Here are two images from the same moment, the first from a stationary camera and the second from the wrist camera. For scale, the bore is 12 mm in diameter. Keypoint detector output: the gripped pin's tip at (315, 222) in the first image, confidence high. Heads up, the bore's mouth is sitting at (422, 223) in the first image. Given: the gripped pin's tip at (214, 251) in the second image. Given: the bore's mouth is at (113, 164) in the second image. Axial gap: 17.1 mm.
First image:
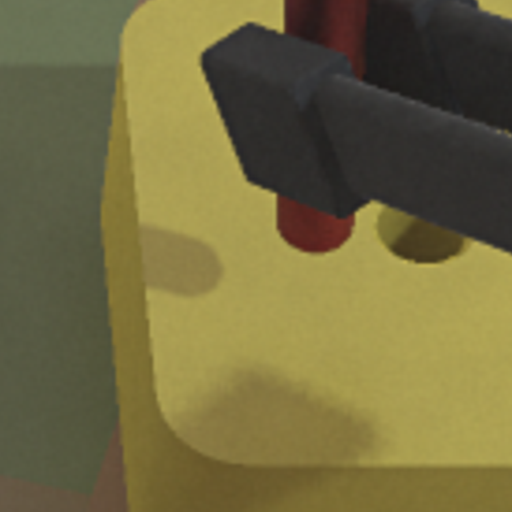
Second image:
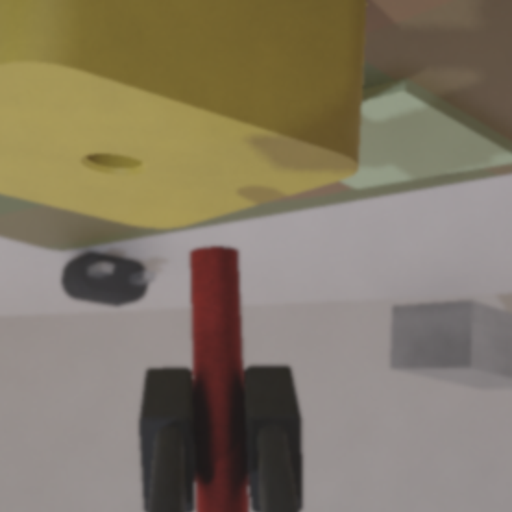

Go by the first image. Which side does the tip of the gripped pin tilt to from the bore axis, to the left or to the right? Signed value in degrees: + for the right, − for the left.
4

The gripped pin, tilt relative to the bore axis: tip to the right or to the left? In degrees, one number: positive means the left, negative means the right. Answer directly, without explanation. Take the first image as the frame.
-4

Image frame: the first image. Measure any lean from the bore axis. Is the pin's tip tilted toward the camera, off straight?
No.

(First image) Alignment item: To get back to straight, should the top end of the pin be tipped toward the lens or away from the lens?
The top end should be tipped 5° away from the lens.

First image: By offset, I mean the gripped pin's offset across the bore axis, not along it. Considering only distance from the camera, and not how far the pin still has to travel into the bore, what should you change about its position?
Move it farther from the camera

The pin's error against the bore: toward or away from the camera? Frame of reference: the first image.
Toward

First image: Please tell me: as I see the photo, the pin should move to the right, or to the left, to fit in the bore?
To the right
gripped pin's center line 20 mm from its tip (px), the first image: (319, 129)
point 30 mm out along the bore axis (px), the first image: (453, 75)
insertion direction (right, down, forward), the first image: [-0.02, 0.69, 0.72]
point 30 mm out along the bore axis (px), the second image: (96, 306)
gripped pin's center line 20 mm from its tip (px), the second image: (217, 351)
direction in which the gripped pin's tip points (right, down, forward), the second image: [-0.01, -0.96, 0.28]
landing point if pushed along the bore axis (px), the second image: (221, 170)
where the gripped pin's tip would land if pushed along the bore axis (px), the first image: (300, 305)

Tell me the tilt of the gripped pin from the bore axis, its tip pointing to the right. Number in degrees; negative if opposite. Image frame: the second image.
-7
